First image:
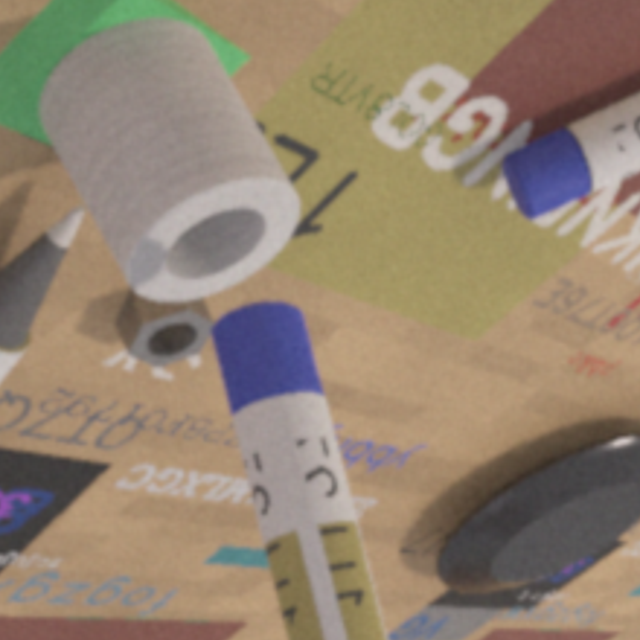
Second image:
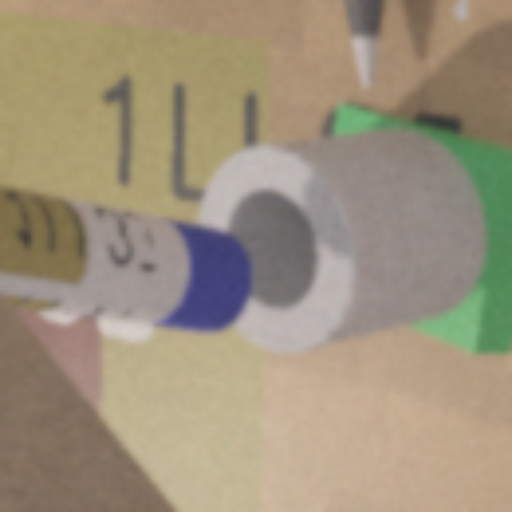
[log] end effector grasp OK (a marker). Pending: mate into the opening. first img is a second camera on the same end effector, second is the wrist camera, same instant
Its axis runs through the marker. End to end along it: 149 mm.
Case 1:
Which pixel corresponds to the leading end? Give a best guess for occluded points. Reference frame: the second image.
(214, 281)

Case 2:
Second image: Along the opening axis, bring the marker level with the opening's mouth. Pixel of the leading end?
(289, 266)

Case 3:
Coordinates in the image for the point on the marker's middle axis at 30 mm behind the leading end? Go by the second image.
(70, 257)

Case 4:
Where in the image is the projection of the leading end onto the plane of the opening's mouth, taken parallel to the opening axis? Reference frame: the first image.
(208, 234)

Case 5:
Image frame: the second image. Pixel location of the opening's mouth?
(271, 249)

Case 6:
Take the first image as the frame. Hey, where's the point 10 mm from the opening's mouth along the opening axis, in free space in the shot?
(246, 296)

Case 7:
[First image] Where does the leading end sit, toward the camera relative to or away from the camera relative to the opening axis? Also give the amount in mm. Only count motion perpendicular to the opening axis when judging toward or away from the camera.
toward, 4.0 mm

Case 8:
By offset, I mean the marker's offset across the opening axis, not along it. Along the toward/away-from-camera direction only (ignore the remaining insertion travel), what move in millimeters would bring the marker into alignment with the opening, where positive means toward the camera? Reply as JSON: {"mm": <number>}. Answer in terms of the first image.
{"mm": -4.0}

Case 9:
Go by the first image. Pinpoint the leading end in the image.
(255, 317)

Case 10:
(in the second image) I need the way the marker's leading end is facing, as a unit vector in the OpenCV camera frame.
[0.71, 0.23, 0.66]

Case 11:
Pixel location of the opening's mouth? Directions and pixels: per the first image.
(216, 244)

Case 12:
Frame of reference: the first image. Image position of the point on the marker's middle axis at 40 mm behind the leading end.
(320, 569)

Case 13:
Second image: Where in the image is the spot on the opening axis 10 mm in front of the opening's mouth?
(223, 258)

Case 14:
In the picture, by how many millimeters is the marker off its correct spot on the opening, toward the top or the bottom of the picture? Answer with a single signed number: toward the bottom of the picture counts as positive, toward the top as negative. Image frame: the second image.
+2.9 mm

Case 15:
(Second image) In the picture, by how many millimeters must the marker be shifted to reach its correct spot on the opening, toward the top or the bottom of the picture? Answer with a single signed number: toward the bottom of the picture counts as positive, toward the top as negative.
-2.9 mm
